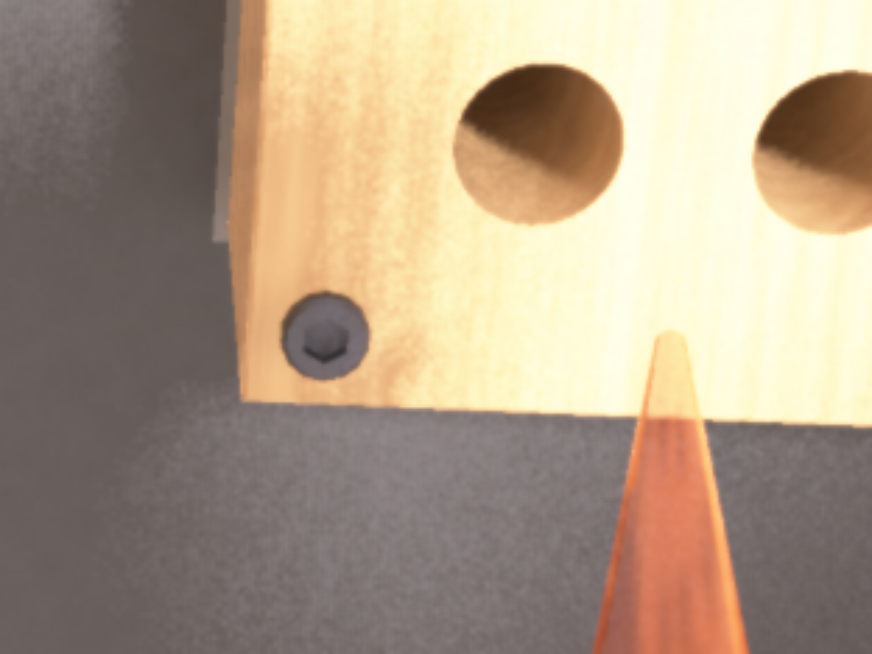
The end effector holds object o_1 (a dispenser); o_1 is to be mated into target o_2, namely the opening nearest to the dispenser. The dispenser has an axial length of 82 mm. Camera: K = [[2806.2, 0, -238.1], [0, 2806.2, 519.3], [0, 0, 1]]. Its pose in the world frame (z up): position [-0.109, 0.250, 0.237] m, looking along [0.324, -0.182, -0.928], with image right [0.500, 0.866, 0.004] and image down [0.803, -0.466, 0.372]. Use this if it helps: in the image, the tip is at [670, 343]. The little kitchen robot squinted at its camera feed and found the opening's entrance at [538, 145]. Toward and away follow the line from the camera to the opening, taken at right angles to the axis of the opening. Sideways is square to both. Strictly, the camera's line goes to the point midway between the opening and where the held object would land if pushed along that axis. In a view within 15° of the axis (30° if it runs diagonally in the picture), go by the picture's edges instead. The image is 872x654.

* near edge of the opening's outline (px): [501, 73]
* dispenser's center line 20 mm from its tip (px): [670, 517]
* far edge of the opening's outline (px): [575, 215]
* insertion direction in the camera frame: [0.13, -0.37, 0.92]
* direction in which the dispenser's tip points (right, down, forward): [0.27, -0.50, 0.82]
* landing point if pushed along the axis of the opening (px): [583, 180]
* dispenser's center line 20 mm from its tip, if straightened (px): [735, 466]

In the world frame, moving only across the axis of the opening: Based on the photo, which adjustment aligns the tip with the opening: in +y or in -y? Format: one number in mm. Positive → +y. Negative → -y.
-1.6

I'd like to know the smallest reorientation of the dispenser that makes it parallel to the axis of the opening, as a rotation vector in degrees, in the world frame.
[-11, -4, -1]

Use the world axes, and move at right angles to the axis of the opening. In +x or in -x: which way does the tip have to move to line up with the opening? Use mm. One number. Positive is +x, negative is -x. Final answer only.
-3.7

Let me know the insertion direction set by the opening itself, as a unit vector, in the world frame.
[0.07, 0.12, -0.99]

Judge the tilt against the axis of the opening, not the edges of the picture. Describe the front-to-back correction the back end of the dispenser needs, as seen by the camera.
Leaning toward the camera

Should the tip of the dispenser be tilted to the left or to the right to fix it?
The tip should be tilted to the left.

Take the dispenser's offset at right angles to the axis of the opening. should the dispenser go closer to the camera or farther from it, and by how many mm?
closer to the camera, 3.7 mm

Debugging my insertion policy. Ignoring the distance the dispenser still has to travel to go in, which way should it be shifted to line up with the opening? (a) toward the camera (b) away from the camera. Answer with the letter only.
a
